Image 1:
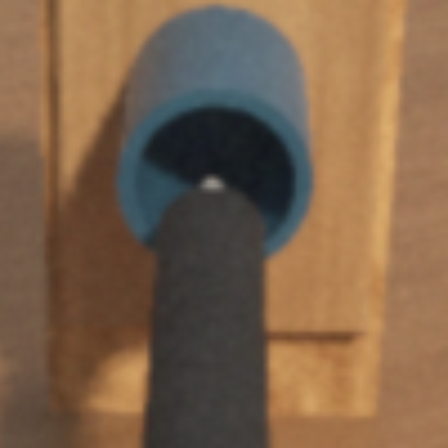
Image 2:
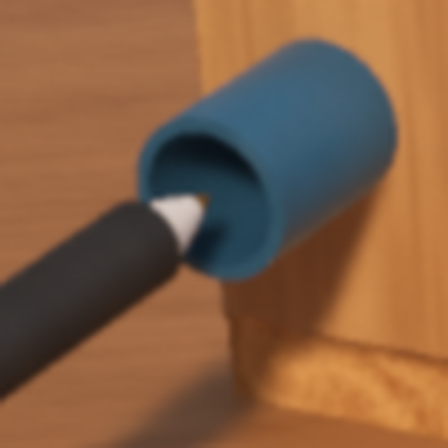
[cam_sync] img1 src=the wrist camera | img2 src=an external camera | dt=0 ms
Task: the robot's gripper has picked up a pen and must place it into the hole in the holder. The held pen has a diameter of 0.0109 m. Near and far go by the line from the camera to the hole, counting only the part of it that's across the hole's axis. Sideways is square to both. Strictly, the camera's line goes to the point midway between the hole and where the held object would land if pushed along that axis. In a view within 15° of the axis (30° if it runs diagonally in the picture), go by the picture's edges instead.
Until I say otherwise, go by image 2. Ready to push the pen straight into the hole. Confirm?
Yes. It's lined up and straight, so slide it straight in.
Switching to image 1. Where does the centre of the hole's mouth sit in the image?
[215, 183]
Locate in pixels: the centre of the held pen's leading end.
[211, 184]
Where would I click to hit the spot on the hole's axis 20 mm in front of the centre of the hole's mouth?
[213, 263]
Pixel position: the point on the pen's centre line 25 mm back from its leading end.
[209, 284]
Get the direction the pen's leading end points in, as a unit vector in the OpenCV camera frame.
[0.04, -0.56, 0.83]
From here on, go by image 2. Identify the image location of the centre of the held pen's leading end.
[206, 199]
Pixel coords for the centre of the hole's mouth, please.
[209, 199]
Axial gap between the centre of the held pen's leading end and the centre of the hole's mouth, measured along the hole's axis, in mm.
0.2 mm
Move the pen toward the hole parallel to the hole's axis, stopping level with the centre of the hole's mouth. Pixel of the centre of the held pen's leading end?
[206, 198]
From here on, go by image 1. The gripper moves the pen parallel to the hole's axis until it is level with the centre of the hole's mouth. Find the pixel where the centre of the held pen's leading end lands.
[211, 183]
